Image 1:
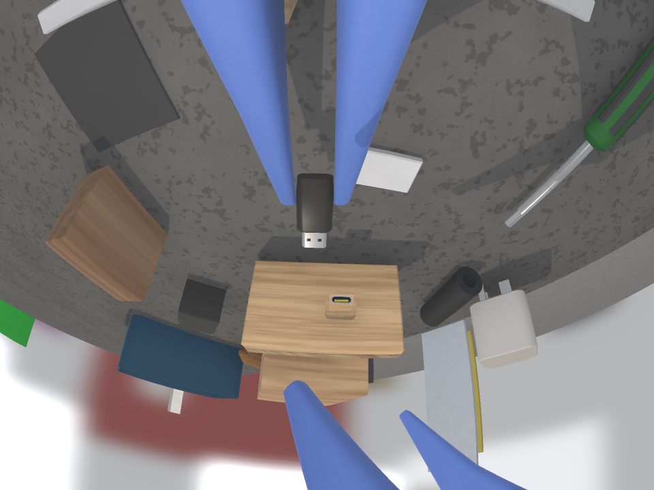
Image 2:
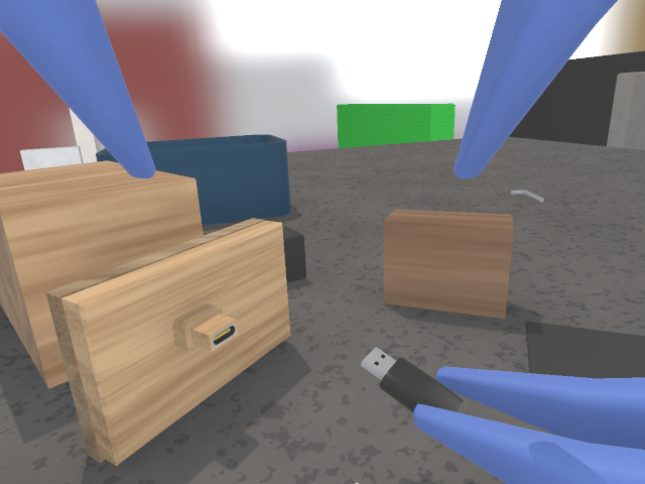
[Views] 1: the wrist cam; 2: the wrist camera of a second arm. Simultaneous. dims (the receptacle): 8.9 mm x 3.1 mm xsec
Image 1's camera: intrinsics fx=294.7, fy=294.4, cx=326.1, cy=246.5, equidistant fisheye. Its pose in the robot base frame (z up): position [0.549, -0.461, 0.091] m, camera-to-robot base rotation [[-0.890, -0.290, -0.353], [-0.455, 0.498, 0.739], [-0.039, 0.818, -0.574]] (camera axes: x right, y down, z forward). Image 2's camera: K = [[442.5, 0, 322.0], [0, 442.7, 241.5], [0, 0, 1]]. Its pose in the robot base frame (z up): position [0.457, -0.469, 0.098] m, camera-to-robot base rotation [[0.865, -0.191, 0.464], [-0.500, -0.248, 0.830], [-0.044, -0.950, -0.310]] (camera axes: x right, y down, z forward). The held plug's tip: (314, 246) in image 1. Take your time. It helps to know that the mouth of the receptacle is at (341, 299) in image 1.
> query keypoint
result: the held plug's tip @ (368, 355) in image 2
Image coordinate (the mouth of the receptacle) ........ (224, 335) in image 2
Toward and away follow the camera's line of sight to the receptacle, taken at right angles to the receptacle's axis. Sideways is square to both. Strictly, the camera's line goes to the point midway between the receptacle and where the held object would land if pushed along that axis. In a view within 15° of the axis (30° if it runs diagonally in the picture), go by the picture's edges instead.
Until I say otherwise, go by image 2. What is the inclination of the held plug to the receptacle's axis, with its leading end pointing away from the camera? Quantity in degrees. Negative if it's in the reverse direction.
-13

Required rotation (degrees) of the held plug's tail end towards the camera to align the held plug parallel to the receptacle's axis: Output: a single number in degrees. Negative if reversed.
+13

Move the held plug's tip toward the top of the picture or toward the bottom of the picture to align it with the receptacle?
down

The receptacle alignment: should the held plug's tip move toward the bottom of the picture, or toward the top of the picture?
down

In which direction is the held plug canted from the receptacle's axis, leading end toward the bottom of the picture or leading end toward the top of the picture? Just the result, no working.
up

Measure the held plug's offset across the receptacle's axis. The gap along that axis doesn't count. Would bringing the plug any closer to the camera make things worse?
No

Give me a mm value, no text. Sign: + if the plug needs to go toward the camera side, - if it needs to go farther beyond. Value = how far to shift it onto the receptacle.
9.2
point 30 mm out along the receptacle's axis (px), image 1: (344, 266)
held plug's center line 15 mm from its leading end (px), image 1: (314, 207)
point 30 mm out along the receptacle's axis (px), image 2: (306, 362)
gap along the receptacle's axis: 42.2 mm
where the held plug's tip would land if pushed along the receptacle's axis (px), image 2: (249, 320)
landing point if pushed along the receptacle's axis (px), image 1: (317, 298)
